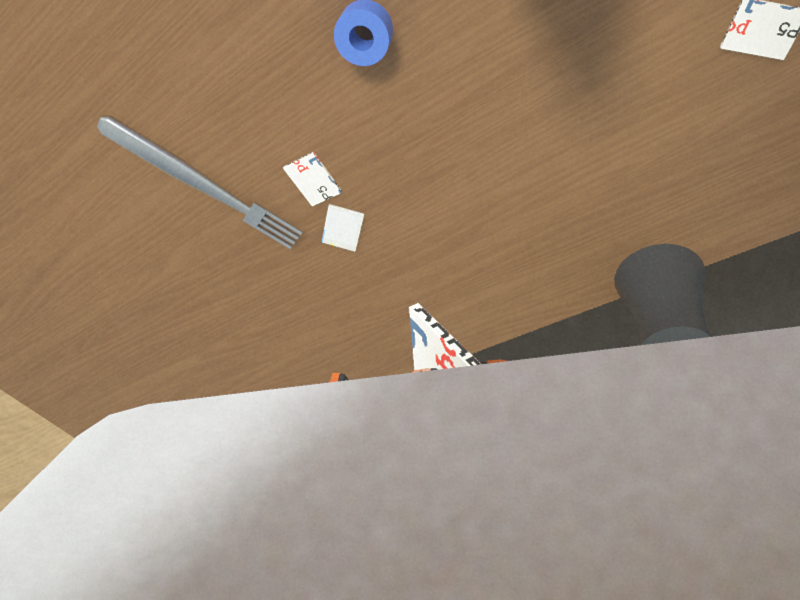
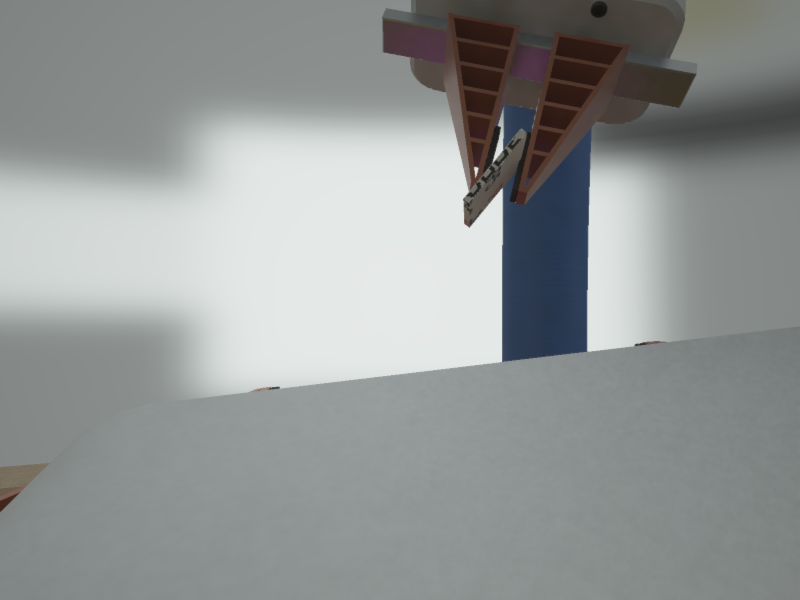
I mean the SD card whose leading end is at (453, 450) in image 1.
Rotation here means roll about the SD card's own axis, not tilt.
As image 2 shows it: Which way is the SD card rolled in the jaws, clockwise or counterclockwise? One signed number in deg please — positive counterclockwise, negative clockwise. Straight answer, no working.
-25.8
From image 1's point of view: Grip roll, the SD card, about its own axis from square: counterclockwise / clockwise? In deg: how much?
counterclockwise, 25.8°
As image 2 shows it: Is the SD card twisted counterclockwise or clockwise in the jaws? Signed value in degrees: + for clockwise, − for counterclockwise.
25.8
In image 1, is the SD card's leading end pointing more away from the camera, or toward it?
away
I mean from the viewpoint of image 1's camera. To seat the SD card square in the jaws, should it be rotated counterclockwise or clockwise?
clockwise
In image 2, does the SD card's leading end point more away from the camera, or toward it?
toward
